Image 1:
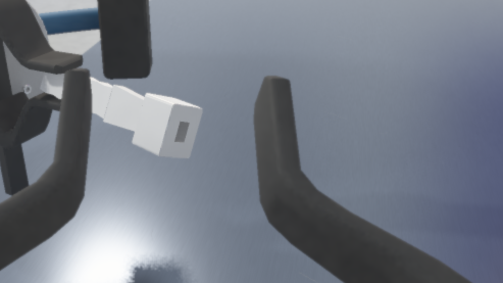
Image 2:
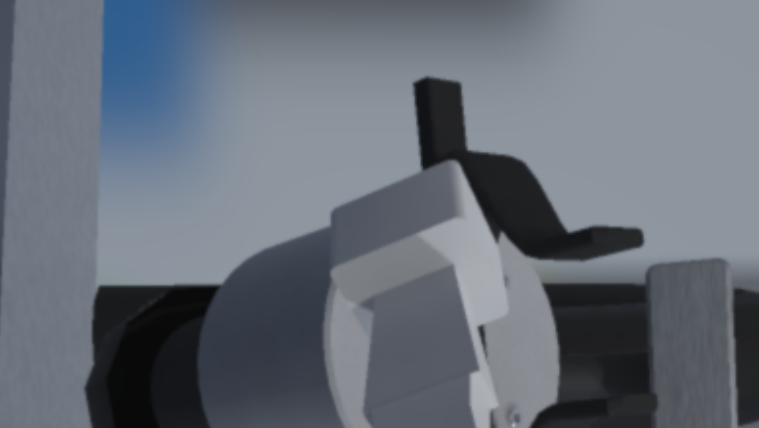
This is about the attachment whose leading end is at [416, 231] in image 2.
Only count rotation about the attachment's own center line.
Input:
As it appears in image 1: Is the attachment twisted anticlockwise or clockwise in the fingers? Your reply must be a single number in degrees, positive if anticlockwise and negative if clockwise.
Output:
-27

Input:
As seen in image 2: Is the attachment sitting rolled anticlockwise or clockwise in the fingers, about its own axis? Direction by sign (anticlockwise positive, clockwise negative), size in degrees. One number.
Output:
27

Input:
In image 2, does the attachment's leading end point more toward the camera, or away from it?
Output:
Away

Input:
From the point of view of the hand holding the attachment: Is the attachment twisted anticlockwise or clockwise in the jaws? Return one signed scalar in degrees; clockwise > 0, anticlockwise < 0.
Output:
-27

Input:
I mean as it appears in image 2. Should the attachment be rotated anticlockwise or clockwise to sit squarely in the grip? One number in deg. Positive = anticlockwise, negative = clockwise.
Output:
-27
